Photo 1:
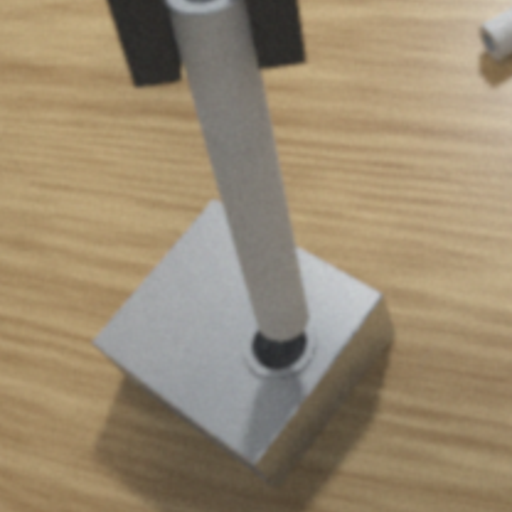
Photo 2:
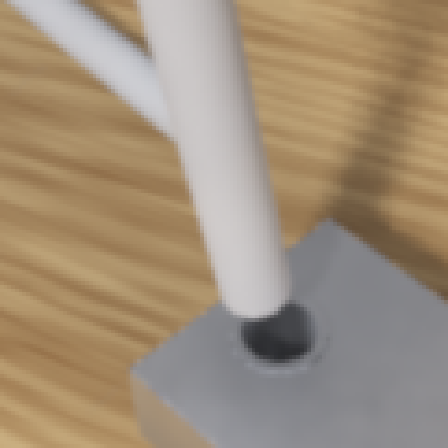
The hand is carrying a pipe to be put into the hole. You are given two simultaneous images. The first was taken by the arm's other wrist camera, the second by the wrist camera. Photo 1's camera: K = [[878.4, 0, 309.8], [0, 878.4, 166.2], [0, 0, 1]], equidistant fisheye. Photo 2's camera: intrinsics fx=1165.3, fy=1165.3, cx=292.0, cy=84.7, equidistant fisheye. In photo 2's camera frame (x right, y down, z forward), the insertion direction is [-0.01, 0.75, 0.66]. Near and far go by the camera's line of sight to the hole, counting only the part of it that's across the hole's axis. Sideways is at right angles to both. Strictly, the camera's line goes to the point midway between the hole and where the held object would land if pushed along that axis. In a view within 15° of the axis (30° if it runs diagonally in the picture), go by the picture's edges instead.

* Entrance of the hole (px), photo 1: (279, 343)
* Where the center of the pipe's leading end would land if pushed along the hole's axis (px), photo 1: (295, 340)
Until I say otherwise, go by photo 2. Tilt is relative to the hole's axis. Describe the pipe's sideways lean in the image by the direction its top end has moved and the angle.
Left, 7.0°
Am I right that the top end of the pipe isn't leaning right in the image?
Yes
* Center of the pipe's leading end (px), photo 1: (282, 317)
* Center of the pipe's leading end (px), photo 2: (256, 287)
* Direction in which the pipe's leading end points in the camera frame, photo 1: [0.11, 0.68, 0.73]
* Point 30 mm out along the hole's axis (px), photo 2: (280, 230)
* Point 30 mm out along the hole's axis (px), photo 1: (247, 292)
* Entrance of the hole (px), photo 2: (279, 330)
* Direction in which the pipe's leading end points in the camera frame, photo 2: [0.11, 0.68, 0.73]
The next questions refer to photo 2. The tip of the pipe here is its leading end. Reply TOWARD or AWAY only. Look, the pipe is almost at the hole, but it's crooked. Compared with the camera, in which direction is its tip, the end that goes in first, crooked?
AWAY
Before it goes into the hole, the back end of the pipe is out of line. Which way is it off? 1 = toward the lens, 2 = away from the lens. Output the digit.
1
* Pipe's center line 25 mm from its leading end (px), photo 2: (236, 208)
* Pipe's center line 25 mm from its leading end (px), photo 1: (268, 258)
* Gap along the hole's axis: 0.014 m
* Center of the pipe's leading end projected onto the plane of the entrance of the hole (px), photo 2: (256, 331)
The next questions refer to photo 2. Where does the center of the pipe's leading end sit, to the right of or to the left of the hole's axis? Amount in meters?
0.004 m left
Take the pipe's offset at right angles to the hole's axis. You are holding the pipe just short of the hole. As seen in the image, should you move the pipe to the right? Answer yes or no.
Yes
